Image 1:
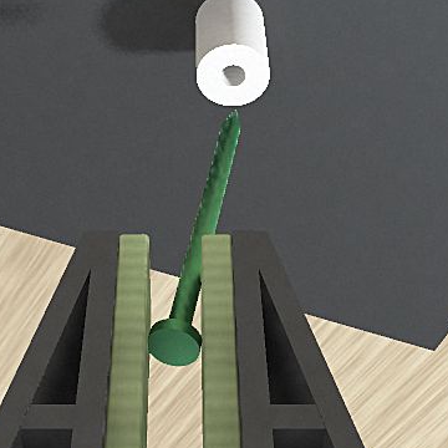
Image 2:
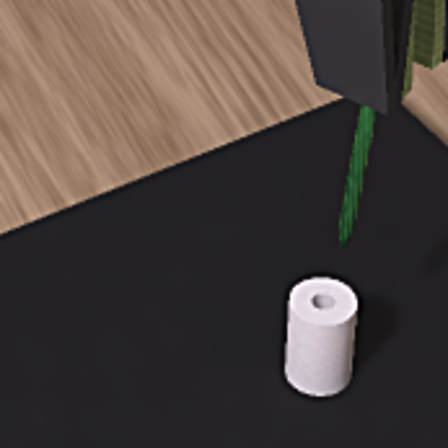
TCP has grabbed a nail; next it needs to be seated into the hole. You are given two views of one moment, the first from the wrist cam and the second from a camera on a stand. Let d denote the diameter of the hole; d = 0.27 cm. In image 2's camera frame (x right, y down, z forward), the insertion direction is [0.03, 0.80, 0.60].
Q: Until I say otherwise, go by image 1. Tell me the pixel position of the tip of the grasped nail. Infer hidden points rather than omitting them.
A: (235, 110)
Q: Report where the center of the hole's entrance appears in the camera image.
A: (233, 75)
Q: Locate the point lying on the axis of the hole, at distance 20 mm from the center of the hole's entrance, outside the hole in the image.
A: (241, 194)
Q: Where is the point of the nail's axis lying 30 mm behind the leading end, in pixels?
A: (176, 335)
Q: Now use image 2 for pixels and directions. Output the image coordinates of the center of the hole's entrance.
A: (323, 301)
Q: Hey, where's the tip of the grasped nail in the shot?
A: (342, 249)
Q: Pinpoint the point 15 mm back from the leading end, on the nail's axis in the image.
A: (363, 138)
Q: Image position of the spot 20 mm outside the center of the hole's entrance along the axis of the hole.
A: (332, 172)
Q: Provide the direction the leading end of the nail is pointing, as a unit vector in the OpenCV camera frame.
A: [-0.09, 0.88, 0.47]
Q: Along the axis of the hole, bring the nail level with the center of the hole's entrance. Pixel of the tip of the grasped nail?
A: (337, 308)
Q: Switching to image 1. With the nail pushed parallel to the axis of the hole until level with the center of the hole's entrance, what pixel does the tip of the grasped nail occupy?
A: (232, 60)
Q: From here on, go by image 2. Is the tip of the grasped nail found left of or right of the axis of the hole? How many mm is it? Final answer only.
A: right, 1.7 mm
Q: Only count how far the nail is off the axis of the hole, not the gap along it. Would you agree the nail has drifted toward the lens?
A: Yes
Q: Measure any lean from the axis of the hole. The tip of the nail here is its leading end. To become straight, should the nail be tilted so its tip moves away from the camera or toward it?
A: It should be tilted so its tip moves away from the camera.
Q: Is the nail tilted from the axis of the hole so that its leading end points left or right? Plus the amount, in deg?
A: left, 5.2°
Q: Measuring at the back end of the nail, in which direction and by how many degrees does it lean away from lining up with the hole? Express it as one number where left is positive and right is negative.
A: -5.2°
